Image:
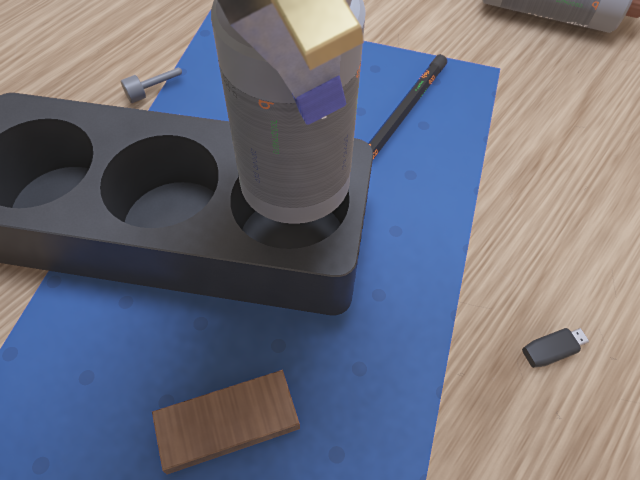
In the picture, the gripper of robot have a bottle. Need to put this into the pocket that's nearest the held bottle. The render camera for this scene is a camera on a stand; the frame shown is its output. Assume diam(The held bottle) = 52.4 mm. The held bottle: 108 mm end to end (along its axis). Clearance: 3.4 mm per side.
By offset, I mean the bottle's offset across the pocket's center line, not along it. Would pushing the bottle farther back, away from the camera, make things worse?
Yes

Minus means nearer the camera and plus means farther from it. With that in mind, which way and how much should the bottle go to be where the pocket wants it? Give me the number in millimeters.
-1.4 mm

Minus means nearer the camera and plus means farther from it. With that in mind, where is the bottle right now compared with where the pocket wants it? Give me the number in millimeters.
+1.4 mm

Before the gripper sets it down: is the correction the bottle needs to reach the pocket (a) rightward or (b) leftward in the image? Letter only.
b

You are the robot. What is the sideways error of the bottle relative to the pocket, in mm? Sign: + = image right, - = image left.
+2.9 mm

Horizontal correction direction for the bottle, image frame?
left
